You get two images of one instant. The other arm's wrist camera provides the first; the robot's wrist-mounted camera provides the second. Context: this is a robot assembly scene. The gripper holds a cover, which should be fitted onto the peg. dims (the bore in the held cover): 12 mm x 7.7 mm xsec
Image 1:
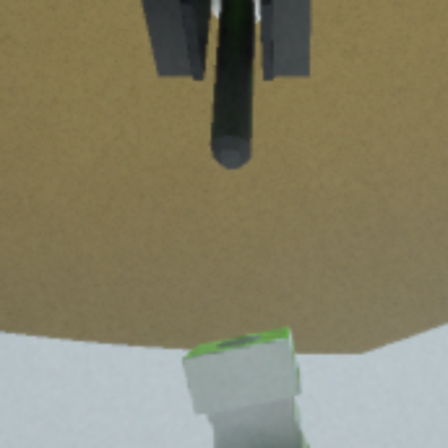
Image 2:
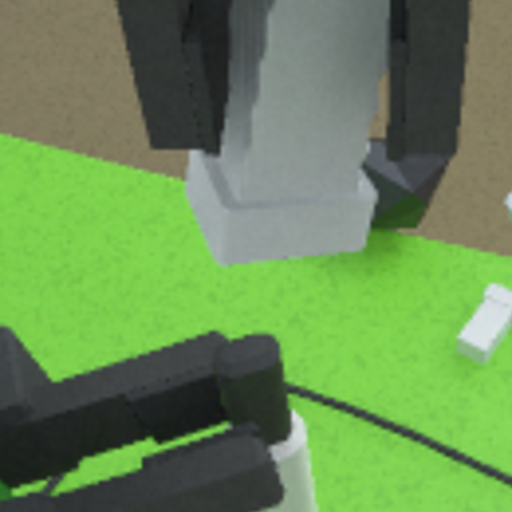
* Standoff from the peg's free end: 29.8 mm
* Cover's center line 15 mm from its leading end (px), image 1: (259, 427)
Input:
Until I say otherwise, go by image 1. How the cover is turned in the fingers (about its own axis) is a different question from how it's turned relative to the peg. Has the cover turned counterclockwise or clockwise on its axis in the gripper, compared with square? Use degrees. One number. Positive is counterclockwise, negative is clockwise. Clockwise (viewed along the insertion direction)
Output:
+25
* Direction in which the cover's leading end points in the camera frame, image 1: [-0.22, -0.93, 0.29]
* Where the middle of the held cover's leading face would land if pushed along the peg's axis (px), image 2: (287, 326)
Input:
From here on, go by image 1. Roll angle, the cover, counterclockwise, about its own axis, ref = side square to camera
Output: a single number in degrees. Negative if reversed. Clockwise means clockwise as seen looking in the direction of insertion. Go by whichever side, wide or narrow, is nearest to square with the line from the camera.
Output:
+5
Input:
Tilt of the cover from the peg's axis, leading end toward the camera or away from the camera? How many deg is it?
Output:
Toward, 16°
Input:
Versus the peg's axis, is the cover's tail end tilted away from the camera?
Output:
Yes
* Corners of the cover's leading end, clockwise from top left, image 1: (179, 358), (197, 344), (289, 325), (288, 336)
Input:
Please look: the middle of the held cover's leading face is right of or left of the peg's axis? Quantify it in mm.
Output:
Right, 2.4 mm
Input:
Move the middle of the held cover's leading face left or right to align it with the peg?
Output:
Left
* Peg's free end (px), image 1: (230, 159)
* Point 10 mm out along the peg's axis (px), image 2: (238, 318)
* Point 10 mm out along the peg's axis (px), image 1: (228, 214)
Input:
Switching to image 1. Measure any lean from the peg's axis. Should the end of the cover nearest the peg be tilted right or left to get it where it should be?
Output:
right
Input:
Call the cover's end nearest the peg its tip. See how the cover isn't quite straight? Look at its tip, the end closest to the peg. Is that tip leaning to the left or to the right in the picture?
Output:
Left
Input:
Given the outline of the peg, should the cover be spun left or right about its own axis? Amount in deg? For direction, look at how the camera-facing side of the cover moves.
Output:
Right, 2°
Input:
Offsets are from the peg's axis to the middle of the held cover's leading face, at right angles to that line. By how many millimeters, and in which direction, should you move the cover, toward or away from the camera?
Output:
7.3 mm toward the camera
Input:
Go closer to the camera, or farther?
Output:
Closer.
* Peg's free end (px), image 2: (245, 349)
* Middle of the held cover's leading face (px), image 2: (273, 220)
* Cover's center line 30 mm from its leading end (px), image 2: (309, 26)
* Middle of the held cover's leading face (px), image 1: (239, 341)
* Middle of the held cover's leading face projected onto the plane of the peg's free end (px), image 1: (243, 178)
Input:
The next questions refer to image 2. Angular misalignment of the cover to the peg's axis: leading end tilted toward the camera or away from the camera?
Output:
Toward
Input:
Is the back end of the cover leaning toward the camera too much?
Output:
No
